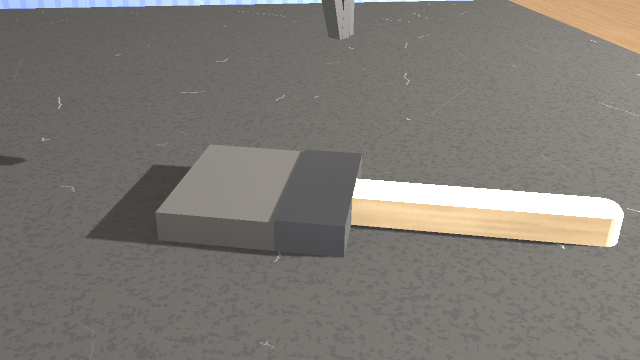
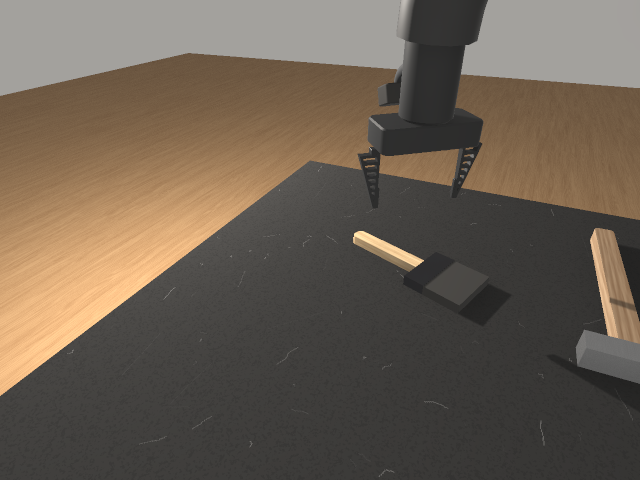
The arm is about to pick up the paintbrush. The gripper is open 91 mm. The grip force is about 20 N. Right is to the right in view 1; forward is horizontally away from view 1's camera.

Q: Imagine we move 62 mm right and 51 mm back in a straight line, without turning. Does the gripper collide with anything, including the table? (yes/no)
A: no
